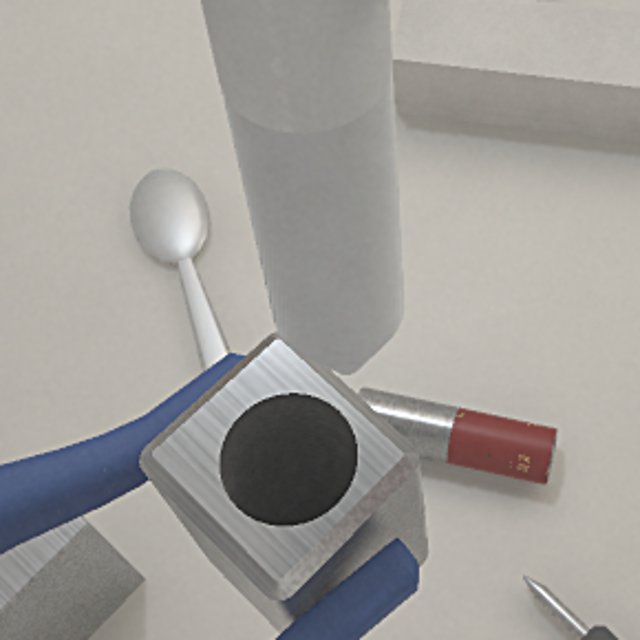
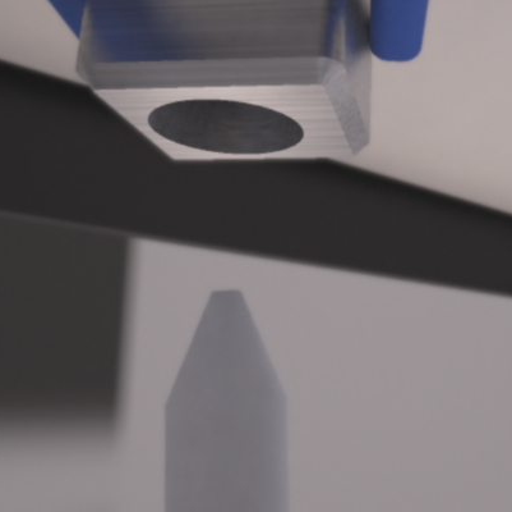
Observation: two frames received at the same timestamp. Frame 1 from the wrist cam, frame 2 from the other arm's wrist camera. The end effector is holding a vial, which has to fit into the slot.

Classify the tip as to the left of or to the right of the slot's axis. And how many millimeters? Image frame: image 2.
1.5 mm right

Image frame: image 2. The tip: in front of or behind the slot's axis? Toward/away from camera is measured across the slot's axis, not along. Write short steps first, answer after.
Image 2: tip at (226, 291), slot at (227, 129)
Image 1: tip at (346, 361), slot at (288, 458)
Let g be the gap along the axis, d the offset away from image 2's camera, and s the offset to the right in image 2
s ≈ 1.5 mm
In image 2 it looks 21.4 mm out along the axis: 0.94 g + 0.34 d = 21.4
In image 1 it looks 11.2 mm across the axis (right is positive): 1.0 d - 0.08 s = 11.2
Solving: g = 18.7 mm, d = 11.3 mm
Final answer: behind

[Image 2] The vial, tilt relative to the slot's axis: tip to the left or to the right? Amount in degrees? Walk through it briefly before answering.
Tip at (226, 291)
20 mm back along its center line: (228, 447)
If it were straight, that would be at (214, 448)
The difference has a component of 13.7 px to the right
At about 7.96 px/mm, that's 13.7 / 7.96 = 1.7 mm
Its tail end leans asin(1.7 / 20) = 5° that way, so its tip points to the left
Final answer: 5 degrees left

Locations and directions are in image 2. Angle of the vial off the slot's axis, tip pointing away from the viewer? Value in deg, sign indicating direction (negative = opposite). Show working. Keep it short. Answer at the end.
If it were straight, the vial would be seen about 82° from end-on
It's seen about 86° from end-on
Its tail end leans 86 - 82 = 4° away from the viewer, so its tip points toward the viewer
Final answer: -4
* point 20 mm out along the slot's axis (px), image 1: (269, 407)
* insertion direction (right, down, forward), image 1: [-0.02, 0.47, 0.88]
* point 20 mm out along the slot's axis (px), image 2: (214, 288)
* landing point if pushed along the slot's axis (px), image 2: (236, 158)
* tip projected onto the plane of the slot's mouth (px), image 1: (357, 412)
